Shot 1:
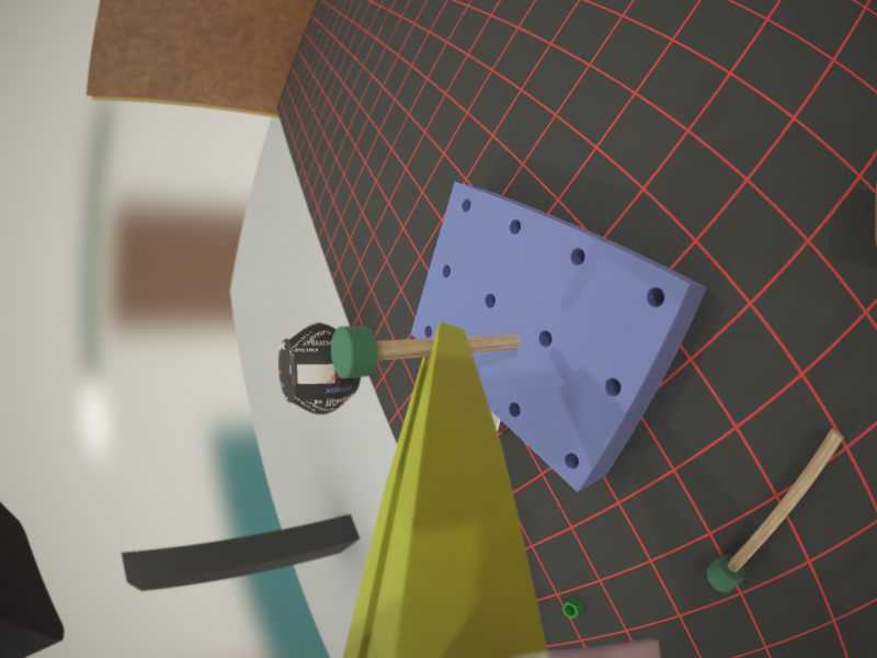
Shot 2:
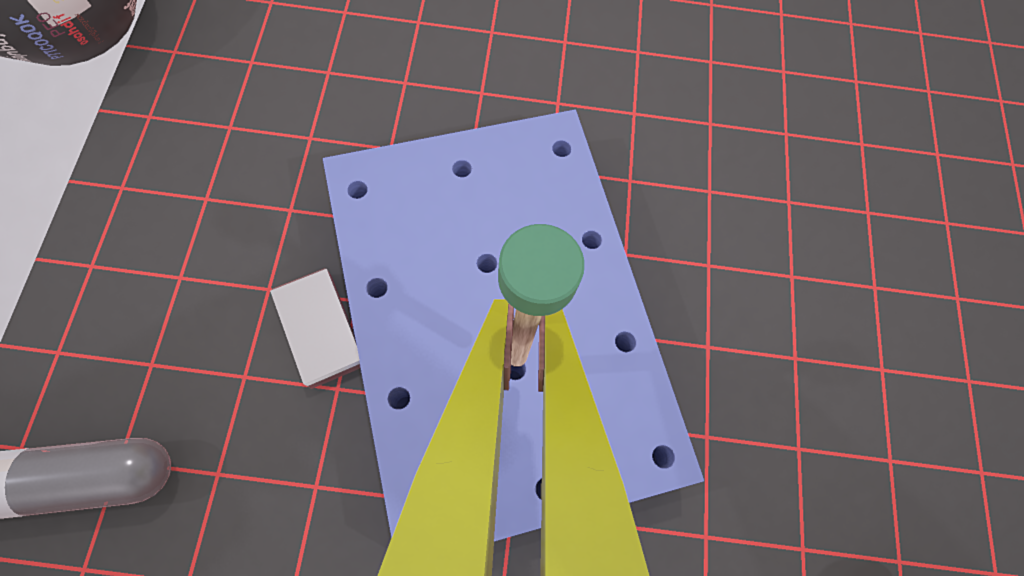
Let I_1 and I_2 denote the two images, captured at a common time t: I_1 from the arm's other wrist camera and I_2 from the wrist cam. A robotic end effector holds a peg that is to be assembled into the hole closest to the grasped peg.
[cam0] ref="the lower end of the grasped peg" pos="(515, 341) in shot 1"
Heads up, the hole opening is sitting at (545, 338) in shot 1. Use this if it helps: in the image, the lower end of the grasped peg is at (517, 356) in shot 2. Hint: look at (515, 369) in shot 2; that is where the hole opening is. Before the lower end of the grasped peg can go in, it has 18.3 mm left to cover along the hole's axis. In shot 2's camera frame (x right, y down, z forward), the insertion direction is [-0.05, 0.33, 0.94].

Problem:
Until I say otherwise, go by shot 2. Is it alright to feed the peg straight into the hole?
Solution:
Yes. It's lined up and straight, so push it straight in.
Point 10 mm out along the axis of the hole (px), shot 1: (529, 340)
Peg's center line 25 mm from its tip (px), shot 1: (465, 345)
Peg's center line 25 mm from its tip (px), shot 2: (523, 332)
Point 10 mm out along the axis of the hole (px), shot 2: (517, 362)
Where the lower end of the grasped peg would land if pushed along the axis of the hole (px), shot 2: (513, 369)
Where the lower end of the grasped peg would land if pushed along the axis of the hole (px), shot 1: (544, 339)
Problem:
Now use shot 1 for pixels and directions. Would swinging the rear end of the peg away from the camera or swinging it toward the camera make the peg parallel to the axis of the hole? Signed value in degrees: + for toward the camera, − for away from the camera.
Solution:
0.1
